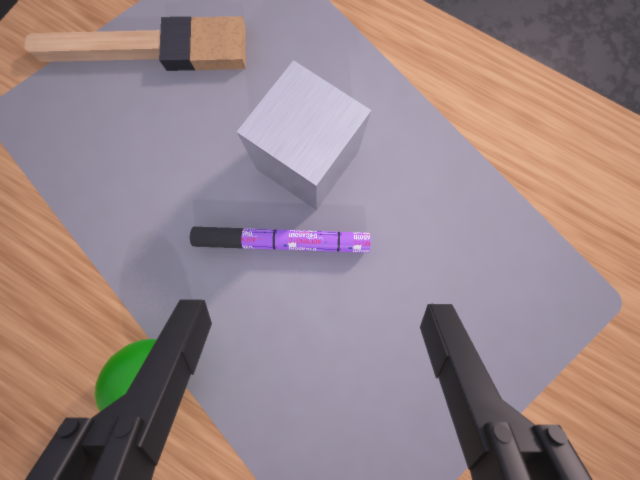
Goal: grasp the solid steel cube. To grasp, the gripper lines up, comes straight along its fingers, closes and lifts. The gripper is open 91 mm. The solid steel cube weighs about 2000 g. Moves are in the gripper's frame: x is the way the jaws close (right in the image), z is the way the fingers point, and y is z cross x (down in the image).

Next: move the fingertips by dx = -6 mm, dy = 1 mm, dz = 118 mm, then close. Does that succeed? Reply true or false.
false

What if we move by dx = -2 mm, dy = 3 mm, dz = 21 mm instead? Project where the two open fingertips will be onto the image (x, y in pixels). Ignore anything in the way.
(218, 280) and (405, 284)

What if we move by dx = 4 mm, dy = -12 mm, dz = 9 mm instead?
(220, 277) and (434, 281)

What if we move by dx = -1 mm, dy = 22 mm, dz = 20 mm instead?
(226, 308) and (401, 312)

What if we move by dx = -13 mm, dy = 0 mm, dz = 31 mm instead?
(201, 263) and (381, 267)

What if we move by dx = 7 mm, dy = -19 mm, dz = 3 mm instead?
(217, 273) and (448, 277)

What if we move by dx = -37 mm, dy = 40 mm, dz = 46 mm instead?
(185, 295) and (330, 297)

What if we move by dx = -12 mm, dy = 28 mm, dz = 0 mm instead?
(195, 350) and (385, 353)

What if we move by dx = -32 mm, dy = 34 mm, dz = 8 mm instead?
(163, 342) and (341, 345)
